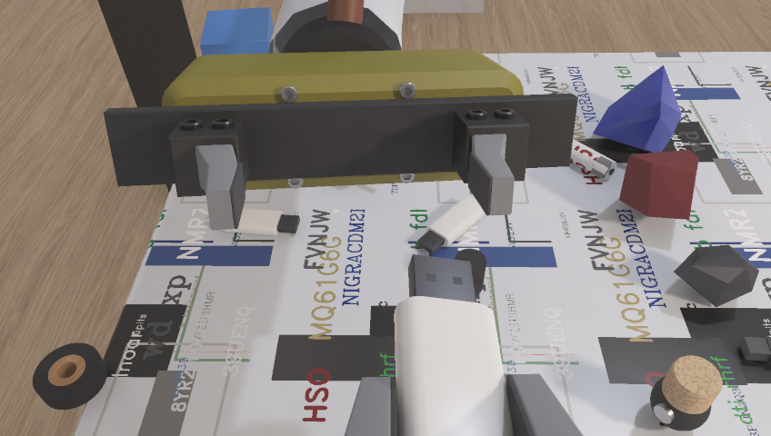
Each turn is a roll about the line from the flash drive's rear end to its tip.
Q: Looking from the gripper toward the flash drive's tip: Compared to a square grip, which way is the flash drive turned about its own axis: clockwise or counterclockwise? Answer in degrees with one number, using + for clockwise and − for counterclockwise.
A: 12

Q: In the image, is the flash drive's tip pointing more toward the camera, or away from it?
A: Away

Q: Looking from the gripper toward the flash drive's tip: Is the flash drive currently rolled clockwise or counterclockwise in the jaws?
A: Clockwise
